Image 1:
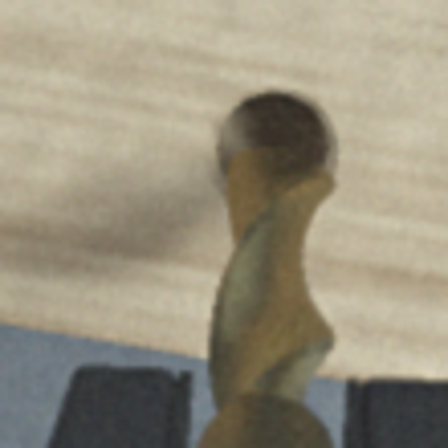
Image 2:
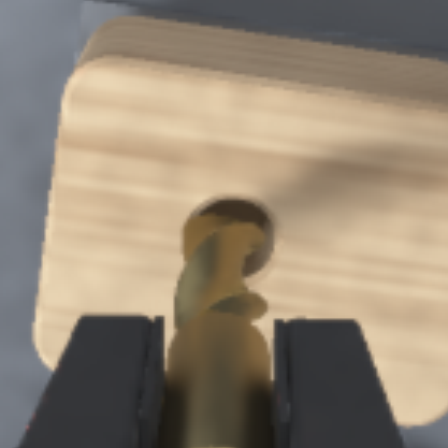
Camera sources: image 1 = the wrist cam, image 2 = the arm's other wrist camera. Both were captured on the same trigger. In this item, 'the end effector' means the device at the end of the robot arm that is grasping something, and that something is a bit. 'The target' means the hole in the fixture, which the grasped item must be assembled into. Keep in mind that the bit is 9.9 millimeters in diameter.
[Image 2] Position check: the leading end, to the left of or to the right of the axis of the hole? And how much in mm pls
Left, 1.0 mm
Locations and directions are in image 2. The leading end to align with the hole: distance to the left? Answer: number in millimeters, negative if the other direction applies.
-1.0
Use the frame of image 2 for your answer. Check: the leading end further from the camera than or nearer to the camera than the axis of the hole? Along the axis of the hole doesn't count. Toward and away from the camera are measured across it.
Nearer
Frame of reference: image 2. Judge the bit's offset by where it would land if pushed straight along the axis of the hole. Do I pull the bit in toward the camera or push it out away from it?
Push it out away from the camera, 1.3 mm.
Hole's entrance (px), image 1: (272, 152)
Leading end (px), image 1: (282, 174)
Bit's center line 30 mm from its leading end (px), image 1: (271, 364)
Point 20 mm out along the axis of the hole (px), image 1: (264, 267)
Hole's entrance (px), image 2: (232, 241)
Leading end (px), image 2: (223, 234)
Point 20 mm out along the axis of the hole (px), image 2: (231, 295)
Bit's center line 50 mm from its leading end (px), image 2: (217, 392)
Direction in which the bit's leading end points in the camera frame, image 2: [0.02, -0.22, 0.98]
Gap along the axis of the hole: 1.3 mm
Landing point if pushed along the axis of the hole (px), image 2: (223, 231)
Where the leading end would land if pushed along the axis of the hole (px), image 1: (283, 167)
